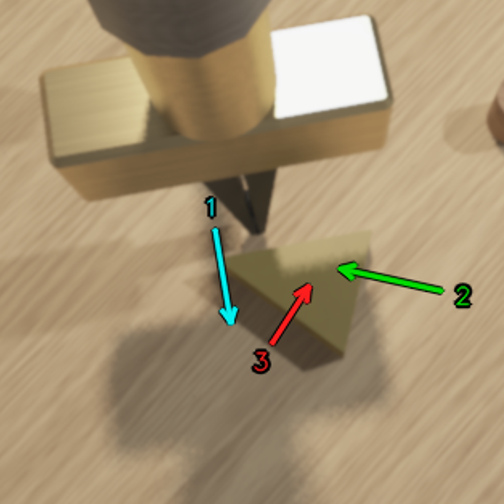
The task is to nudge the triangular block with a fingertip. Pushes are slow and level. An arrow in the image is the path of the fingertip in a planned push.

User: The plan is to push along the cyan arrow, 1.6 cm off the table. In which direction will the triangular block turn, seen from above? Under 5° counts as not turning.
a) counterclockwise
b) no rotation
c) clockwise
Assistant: a
